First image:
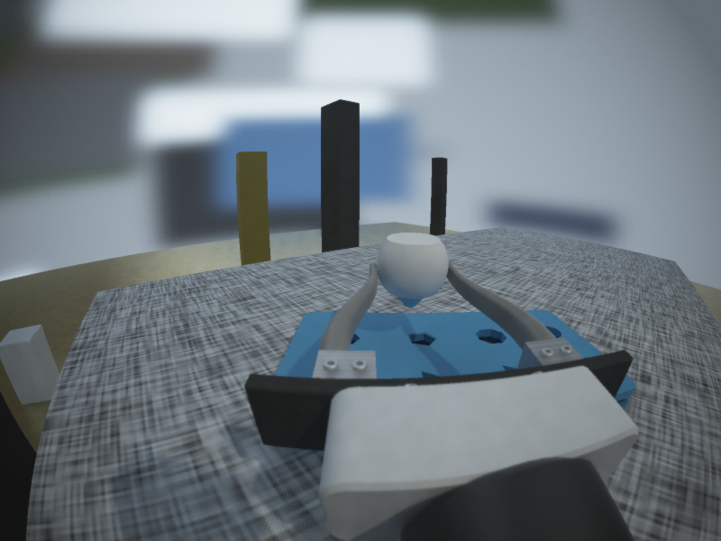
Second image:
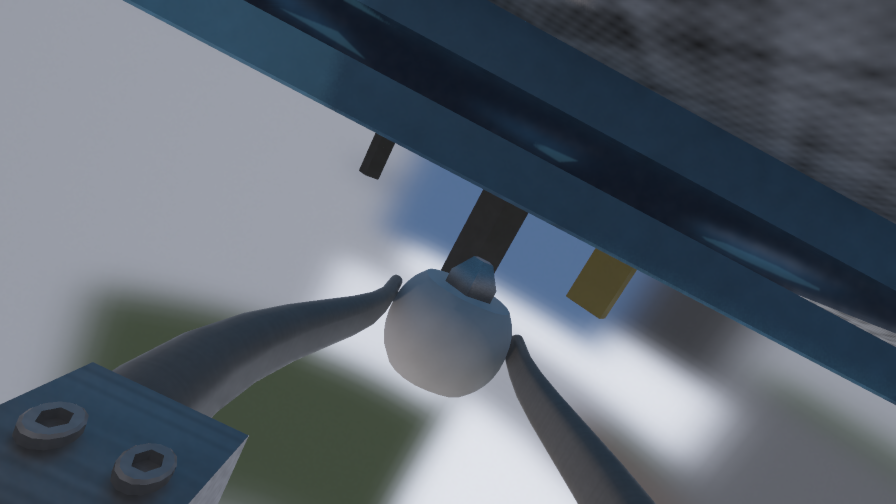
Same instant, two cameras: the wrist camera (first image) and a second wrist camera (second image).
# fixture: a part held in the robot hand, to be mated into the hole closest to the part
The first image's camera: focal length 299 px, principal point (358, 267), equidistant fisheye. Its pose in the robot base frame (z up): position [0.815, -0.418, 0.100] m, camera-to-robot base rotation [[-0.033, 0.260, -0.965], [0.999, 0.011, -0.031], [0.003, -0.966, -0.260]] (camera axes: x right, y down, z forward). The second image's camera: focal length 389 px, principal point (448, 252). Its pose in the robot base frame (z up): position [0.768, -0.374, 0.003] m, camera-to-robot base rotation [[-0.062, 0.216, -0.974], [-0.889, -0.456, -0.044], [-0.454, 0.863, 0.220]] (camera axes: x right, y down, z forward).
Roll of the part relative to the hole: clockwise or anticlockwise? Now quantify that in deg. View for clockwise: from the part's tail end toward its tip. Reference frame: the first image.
12° clockwise

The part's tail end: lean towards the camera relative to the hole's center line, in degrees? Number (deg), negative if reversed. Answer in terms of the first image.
4

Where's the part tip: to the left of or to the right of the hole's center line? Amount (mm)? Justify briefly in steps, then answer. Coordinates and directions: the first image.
Tip at (410, 305), hole at (422, 338)
Gap along the axis ≈ 23.9 mm
Pushed straight in, it lands at (407, 338)
Its miss has a component of 14.1 px to the left
Scale that way ≈ 1.51 px/mm
Offset = 14.1 / 1.51 = 9.3 mm
Answer: 9.3 mm left
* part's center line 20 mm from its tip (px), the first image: (411, 275)
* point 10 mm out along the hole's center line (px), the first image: (423, 324)
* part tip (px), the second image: (483, 260)
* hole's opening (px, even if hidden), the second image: (492, 182)
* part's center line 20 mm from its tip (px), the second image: (457, 312)
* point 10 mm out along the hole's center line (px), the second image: (478, 210)
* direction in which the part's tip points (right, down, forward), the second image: [0.44, -0.88, -0.15]
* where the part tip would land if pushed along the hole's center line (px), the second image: (519, 196)
